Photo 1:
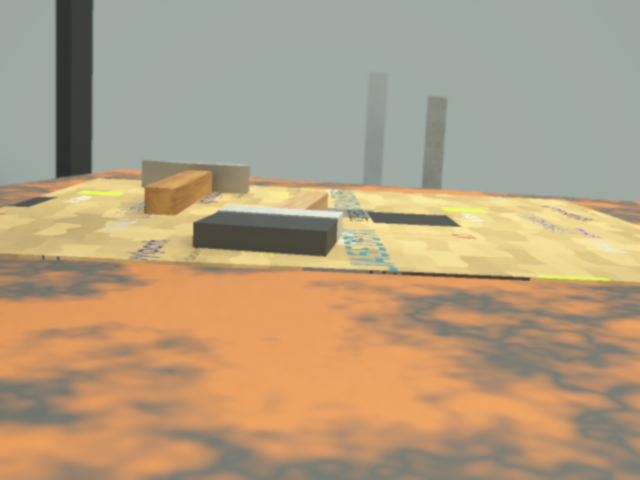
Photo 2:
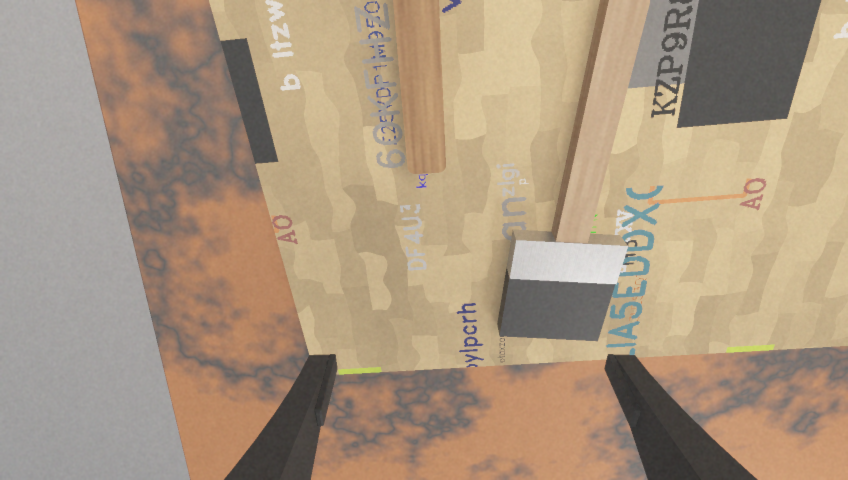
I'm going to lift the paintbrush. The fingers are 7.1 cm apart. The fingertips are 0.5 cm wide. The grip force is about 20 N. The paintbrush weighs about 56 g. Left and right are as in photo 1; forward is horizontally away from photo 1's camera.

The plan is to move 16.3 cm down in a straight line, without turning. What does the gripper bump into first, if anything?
The table
